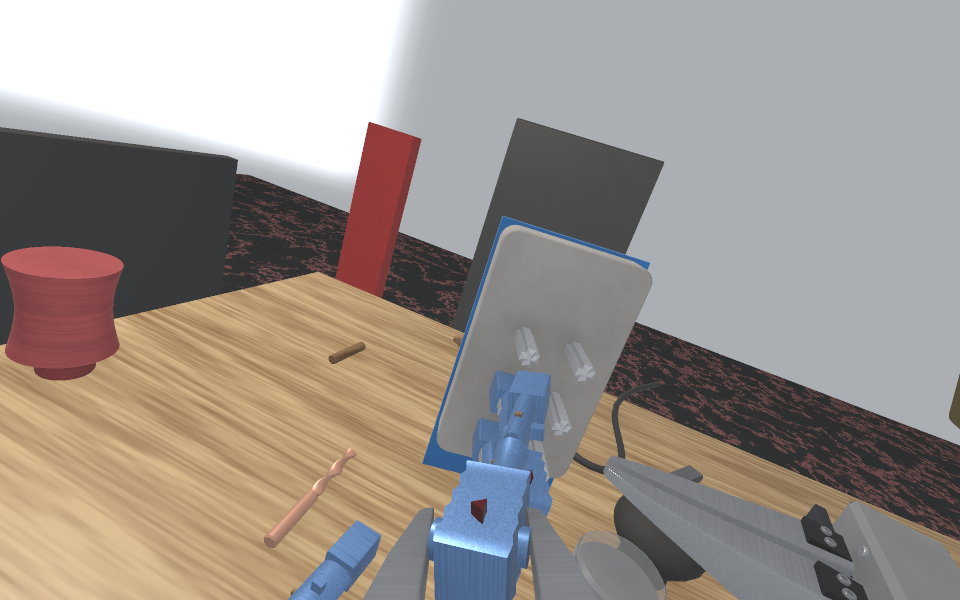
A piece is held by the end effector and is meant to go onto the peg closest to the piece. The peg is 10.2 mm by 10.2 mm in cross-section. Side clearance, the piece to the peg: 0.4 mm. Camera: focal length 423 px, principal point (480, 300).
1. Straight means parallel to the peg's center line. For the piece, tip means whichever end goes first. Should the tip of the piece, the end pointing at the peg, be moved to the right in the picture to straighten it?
No

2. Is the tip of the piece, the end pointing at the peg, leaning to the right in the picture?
Yes

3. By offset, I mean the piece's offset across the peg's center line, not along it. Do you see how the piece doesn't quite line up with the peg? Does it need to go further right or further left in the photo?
It needs to go further right.

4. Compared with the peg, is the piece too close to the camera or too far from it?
Too far

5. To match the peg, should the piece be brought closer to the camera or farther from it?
Closer

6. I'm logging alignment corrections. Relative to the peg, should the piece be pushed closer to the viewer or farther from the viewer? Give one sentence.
It should be pushed closer to the viewer.

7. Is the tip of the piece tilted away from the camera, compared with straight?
Yes

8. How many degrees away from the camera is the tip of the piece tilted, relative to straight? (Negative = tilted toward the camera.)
6.5°

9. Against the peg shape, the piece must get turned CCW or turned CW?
CW

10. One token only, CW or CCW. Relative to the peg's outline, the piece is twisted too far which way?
CCW

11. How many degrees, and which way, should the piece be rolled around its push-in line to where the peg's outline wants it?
17.3° clockwise.
